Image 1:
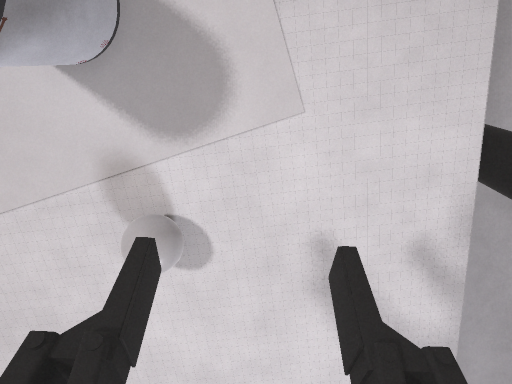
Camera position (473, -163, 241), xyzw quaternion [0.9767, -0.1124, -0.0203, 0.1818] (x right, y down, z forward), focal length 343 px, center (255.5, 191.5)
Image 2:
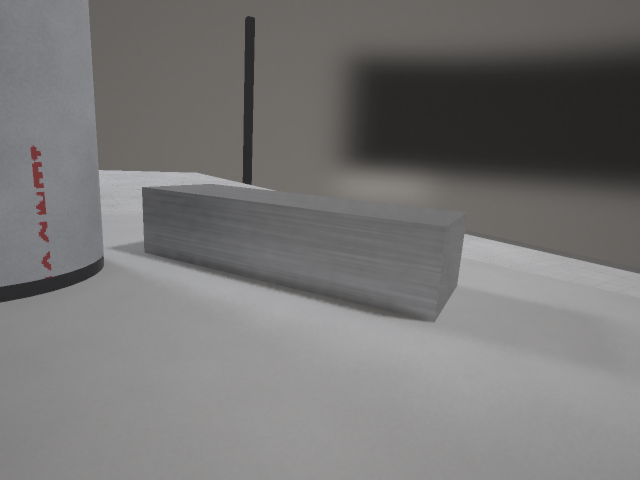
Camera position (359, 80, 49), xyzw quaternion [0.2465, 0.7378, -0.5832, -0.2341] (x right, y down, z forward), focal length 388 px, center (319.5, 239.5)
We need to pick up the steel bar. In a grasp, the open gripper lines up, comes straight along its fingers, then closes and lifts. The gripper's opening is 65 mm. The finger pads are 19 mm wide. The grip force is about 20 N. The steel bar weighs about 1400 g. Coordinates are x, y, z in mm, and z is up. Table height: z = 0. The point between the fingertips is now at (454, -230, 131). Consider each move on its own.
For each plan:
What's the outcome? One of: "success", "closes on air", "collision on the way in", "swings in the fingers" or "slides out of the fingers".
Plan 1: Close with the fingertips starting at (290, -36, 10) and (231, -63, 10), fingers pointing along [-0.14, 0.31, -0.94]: success
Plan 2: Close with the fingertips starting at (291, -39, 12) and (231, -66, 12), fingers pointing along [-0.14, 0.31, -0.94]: success
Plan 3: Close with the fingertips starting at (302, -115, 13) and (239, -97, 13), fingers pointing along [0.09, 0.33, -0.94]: collision on the way in
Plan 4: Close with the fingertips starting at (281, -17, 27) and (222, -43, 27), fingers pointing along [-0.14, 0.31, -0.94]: swings in the fingers
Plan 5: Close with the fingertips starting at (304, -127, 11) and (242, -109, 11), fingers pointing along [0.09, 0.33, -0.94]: slides out of the fingers
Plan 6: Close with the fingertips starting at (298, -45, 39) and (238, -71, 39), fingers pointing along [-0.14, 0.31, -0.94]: closes on air
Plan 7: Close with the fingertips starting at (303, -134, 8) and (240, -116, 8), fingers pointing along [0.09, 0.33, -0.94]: slides out of the fingers
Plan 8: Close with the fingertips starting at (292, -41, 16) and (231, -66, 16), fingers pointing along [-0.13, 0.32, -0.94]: success
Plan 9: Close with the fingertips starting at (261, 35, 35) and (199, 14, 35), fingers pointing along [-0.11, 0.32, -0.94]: closes on air
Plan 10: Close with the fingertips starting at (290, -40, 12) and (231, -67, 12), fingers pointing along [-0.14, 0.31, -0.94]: success
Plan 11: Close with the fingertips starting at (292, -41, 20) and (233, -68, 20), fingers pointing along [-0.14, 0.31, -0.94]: success
